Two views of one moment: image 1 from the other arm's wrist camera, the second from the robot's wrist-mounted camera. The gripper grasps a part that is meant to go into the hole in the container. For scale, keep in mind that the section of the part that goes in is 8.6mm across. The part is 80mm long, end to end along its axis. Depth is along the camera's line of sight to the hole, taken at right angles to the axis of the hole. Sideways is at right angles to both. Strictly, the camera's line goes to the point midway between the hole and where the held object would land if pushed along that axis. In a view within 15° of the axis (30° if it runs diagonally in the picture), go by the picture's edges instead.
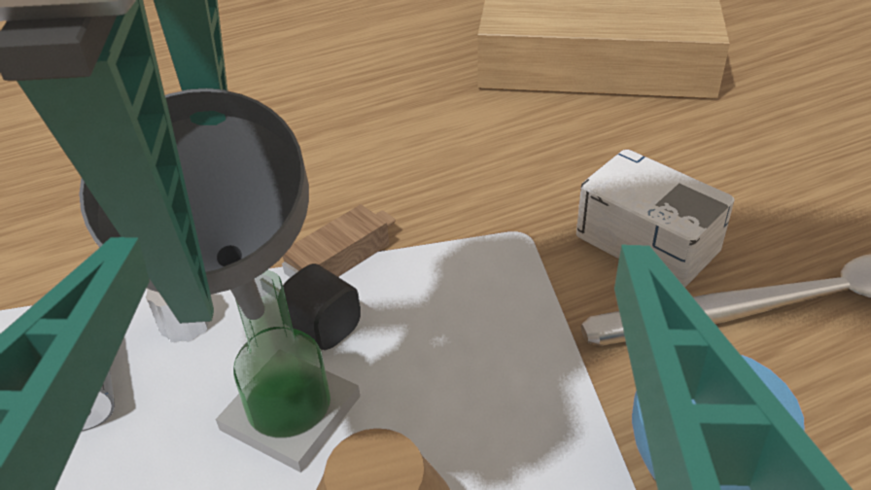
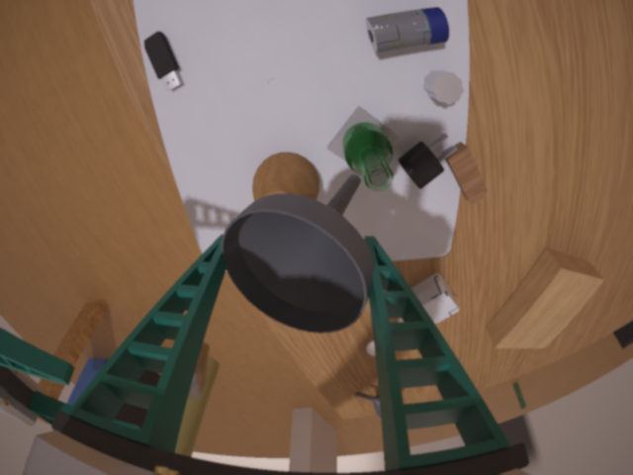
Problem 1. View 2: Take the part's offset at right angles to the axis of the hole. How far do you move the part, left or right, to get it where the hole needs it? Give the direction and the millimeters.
13 mm right
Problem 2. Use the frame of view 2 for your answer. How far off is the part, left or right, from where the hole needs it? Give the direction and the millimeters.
13 mm left
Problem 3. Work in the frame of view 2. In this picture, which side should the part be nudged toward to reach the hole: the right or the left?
It should be nudged toward the right.
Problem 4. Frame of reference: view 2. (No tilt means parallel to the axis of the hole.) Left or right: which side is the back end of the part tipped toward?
Left
